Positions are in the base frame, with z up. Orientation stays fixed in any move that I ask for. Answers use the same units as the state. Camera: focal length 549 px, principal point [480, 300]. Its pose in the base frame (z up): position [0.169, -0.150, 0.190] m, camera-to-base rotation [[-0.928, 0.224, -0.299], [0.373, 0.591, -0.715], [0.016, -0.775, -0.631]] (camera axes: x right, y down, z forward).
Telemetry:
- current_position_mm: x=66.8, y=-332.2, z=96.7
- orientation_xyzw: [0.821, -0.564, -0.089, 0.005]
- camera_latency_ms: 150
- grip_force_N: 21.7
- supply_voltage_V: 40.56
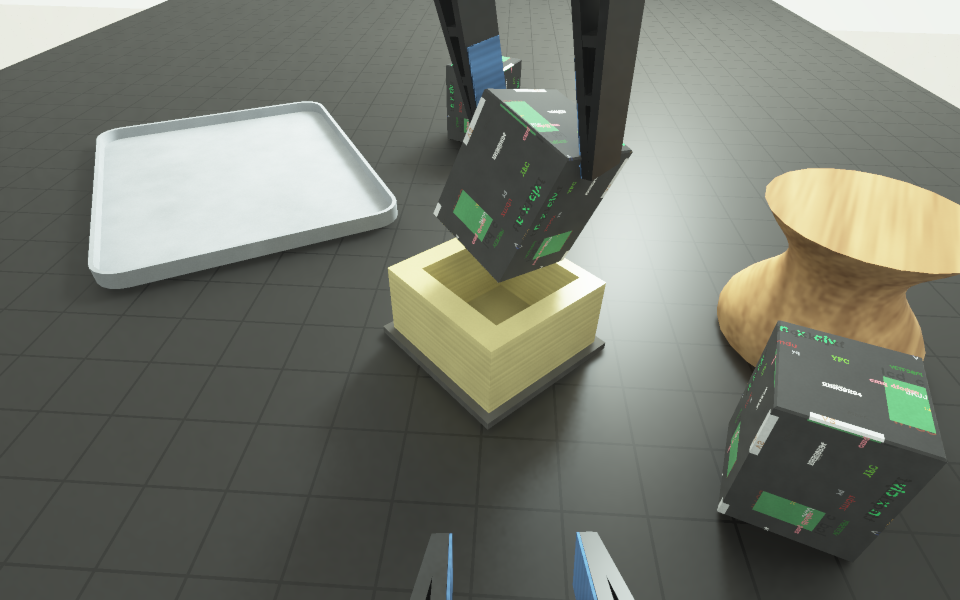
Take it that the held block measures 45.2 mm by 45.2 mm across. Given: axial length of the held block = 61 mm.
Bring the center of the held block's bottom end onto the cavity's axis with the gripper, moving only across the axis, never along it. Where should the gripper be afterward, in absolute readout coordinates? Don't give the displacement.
x=68.8, y=-325.2, z=96.7
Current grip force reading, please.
21.7 N
